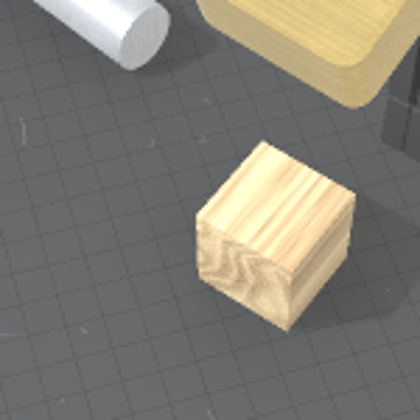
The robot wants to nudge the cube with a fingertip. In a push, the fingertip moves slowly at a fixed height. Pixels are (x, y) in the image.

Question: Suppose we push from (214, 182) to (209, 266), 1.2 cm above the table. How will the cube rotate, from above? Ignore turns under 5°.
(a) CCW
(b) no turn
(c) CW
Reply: a
